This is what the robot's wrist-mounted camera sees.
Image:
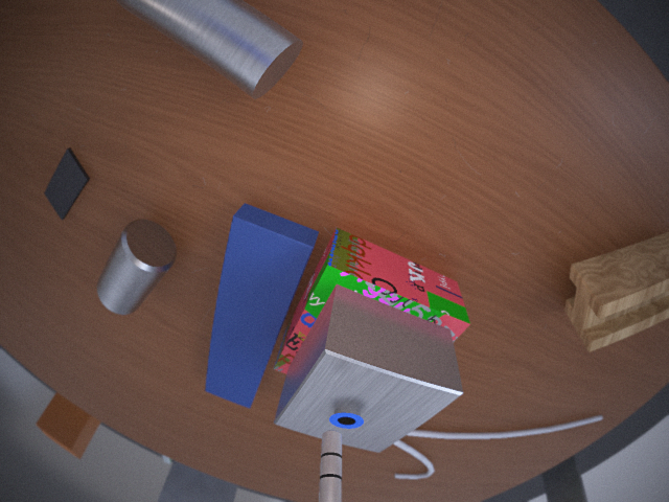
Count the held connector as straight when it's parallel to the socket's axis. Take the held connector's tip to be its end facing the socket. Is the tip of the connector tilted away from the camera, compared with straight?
Yes
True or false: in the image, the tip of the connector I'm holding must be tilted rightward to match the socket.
True
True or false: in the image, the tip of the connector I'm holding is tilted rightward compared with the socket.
False
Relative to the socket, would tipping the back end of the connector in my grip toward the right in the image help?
No
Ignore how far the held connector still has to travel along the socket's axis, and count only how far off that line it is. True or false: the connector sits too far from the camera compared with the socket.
False
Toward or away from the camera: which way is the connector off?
Toward the camera
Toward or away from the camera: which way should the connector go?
Away from the camera
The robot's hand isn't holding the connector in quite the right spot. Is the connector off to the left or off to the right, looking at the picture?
It's off to the left.
